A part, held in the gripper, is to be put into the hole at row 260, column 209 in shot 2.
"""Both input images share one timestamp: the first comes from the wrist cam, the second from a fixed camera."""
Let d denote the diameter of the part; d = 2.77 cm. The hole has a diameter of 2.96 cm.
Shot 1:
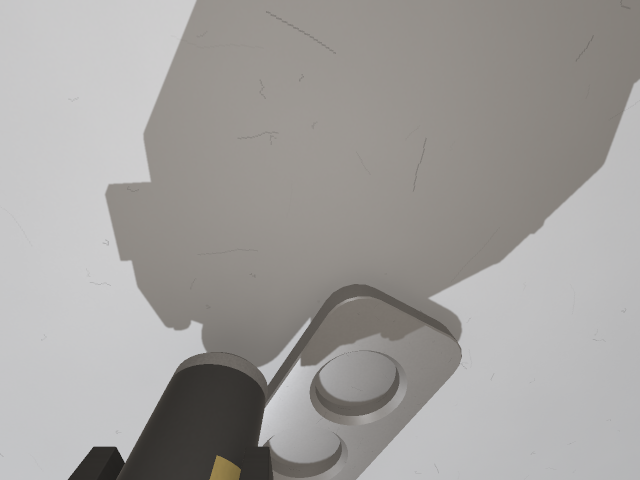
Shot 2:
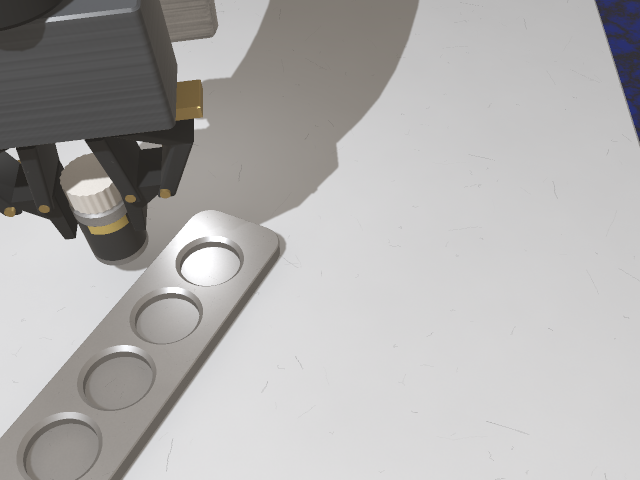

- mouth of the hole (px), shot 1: (358, 390)
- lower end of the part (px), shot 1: (223, 380)
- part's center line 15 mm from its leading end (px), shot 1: (205, 431)
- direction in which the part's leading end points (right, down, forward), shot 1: [0.00, -0.43, 0.90]
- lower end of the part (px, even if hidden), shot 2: (121, 245)
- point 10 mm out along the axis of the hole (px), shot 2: (207, 246)
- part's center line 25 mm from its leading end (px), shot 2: (107, 212)
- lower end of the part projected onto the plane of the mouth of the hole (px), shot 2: (123, 249)
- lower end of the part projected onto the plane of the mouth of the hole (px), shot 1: (225, 371)
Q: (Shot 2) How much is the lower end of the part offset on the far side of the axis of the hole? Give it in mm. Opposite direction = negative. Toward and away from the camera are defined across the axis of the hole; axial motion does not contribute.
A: +19.9
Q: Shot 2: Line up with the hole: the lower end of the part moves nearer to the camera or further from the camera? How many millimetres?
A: 19.9 mm nearer
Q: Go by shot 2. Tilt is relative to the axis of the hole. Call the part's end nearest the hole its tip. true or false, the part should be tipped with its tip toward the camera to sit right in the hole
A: true
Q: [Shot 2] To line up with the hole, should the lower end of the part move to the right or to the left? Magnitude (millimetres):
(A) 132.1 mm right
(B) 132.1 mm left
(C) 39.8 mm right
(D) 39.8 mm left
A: C
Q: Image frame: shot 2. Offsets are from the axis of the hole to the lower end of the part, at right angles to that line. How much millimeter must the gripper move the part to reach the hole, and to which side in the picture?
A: 39.8 mm to the right
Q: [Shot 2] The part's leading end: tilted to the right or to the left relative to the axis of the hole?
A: right
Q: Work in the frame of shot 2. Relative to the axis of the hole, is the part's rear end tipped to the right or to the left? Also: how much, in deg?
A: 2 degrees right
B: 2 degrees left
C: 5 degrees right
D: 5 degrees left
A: D
